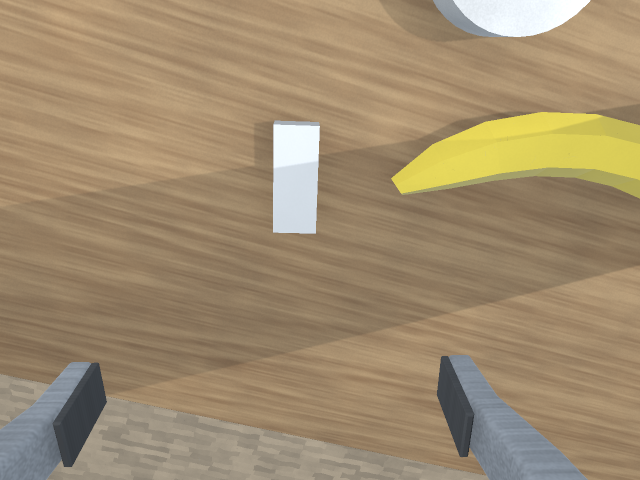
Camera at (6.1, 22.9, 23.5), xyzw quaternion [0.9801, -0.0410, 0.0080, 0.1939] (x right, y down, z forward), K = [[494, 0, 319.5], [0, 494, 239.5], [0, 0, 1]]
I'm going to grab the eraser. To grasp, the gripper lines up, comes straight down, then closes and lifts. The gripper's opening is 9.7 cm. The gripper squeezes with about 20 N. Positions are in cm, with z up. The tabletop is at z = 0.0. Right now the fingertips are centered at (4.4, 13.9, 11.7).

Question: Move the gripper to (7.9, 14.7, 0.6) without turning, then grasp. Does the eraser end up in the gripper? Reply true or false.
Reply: true

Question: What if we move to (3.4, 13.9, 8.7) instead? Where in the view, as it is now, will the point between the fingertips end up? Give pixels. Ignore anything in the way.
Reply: (248, 326)

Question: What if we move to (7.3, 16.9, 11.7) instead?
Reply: (365, 276)

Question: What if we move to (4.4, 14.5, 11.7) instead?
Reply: (270, 359)

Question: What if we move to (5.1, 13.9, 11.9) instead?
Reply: (293, 382)

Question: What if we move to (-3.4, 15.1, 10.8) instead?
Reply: (7, 349)

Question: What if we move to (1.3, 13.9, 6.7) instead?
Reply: (198, 302)

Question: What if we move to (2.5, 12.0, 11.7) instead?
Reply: (217, 433)

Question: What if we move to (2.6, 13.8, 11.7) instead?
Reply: (210, 384)
